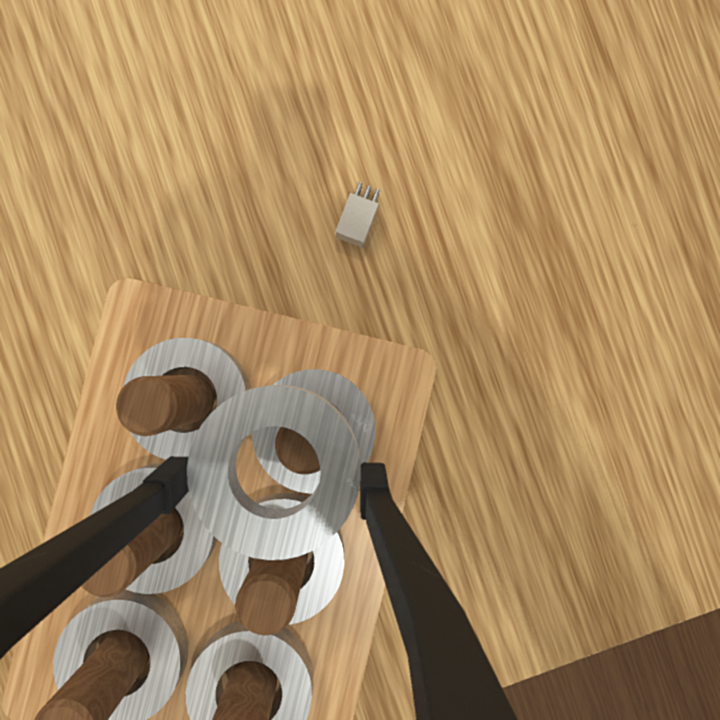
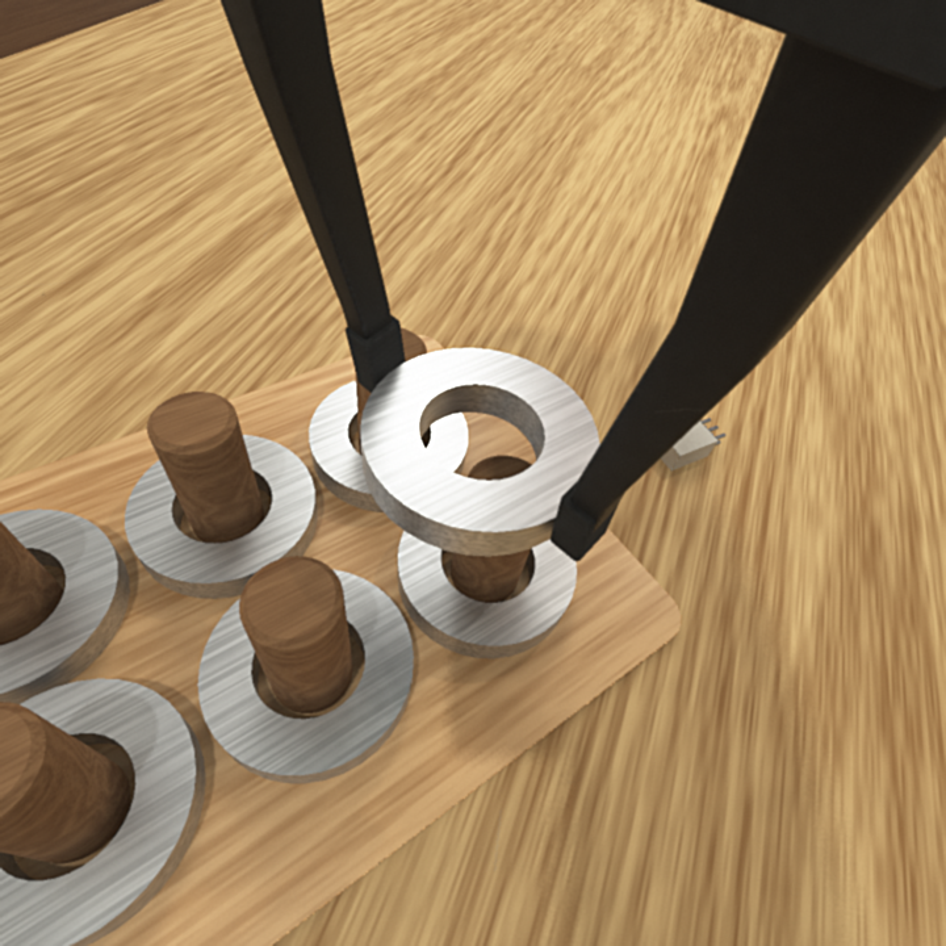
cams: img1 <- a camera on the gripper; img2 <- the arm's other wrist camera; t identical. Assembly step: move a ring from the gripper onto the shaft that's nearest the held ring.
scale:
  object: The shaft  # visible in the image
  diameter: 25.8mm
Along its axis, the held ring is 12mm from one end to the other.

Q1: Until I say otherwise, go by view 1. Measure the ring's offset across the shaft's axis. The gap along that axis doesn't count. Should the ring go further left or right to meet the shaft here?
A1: right

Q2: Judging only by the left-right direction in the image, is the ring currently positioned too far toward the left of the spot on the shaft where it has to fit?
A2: Yes

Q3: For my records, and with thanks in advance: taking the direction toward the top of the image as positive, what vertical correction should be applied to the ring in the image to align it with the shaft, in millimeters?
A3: +6.5 mm

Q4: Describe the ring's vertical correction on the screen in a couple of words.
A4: Move it up

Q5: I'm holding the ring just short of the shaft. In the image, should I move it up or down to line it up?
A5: up
